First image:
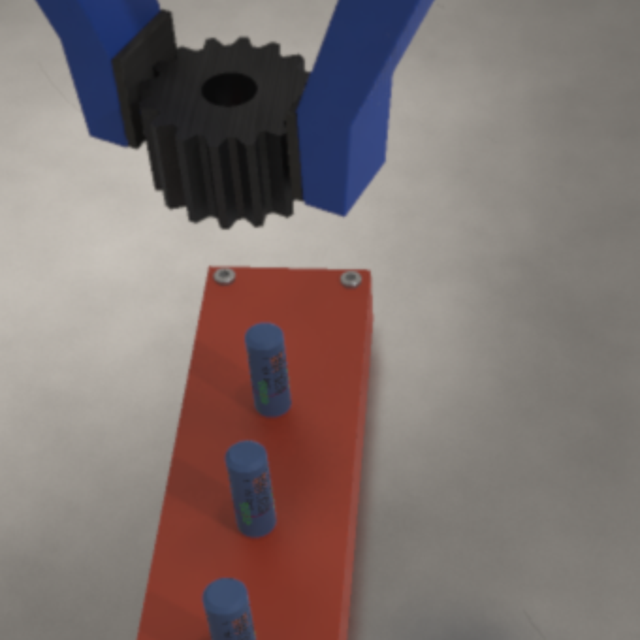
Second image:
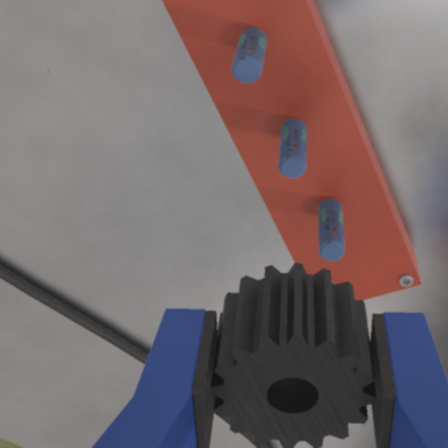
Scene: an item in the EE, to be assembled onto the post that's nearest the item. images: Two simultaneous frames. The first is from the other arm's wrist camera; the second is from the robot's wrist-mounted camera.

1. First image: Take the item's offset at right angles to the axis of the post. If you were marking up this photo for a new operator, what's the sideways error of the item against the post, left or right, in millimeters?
Right, 7.7 mm
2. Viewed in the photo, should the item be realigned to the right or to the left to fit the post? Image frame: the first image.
Left
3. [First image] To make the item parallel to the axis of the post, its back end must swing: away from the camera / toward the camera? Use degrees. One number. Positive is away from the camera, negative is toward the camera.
1
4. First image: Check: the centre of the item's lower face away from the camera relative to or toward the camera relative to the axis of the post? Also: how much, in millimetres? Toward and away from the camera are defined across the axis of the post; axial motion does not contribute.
Away, 6.8 mm
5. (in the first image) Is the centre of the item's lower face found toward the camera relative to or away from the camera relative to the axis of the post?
Away
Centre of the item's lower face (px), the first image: (239, 171)
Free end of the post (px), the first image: (245, 453)
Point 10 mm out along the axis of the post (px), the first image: (240, 425)
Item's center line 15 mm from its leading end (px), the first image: (232, 110)
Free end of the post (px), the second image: (292, 168)
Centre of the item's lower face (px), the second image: (293, 319)
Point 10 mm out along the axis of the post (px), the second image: (291, 184)
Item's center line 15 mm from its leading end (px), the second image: (292, 375)
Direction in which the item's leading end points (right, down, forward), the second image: [0.02, -0.43, 0.90]
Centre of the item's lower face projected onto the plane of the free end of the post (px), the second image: (299, 143)
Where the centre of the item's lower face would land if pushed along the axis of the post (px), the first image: (274, 427)
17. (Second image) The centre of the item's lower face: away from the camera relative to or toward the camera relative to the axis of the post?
Toward
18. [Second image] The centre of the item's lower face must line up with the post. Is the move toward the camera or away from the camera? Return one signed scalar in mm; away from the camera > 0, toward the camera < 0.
10.1
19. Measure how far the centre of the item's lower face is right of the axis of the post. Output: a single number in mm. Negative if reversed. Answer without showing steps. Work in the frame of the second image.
2.2
